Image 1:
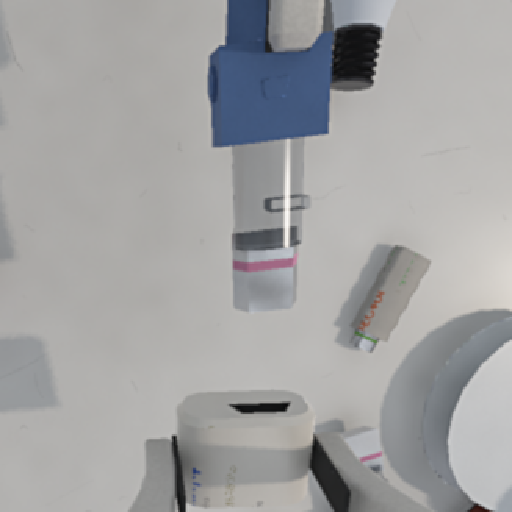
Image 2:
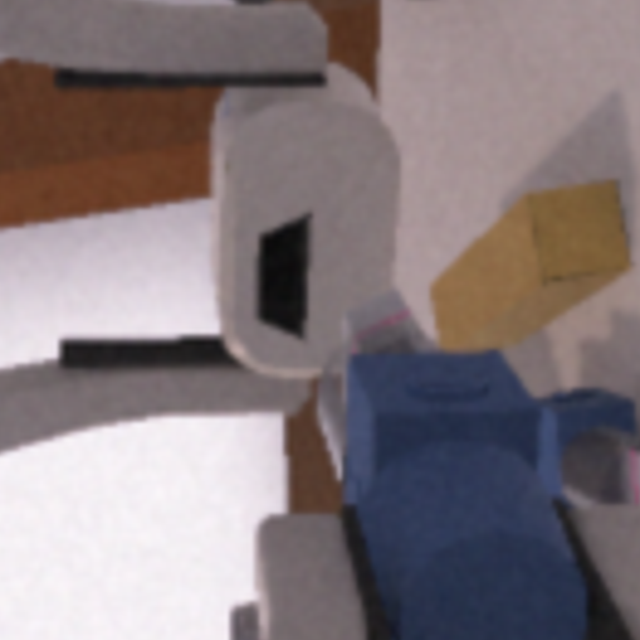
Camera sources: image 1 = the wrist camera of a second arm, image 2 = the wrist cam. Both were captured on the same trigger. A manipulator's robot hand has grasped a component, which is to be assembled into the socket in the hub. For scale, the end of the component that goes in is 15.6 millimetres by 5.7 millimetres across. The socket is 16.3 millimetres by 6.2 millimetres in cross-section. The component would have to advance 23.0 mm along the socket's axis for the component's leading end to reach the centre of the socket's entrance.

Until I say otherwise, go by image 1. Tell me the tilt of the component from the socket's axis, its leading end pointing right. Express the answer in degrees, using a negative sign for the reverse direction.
4
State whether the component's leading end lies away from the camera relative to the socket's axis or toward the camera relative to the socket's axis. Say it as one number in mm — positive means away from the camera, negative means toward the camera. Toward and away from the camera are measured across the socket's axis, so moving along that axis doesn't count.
8
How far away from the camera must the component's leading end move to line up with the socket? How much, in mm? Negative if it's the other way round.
-8
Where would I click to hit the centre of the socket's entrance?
(261, 407)
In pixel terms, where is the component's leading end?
(267, 308)
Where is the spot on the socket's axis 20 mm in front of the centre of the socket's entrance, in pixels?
(266, 329)
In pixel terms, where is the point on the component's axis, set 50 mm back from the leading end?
(267, 65)
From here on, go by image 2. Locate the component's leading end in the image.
(367, 355)
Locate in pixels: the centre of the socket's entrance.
(282, 277)
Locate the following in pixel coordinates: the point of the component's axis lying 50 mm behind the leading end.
(445, 519)
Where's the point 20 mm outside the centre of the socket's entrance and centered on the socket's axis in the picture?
(296, 333)
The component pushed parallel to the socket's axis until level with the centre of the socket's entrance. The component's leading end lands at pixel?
(345, 289)
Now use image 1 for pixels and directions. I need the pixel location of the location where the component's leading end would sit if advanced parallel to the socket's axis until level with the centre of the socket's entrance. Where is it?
(261, 396)
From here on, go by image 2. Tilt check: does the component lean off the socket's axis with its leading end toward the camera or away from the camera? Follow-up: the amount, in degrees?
away, 3°
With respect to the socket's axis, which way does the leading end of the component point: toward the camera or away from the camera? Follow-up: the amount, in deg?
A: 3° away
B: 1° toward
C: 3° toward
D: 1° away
A
